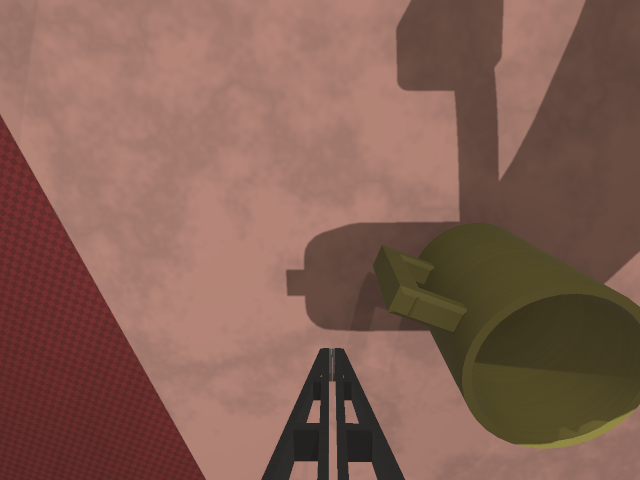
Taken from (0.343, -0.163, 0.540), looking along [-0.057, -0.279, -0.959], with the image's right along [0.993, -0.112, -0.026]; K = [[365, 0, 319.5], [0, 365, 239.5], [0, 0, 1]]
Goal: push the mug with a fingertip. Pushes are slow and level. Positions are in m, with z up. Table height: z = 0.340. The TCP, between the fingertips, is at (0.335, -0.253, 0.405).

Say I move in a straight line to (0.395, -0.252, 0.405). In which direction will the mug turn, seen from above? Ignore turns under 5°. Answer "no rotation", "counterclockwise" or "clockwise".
no rotation

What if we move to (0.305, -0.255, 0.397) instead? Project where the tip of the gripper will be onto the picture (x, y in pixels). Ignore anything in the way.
(267, 352)

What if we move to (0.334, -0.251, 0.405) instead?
(329, 348)
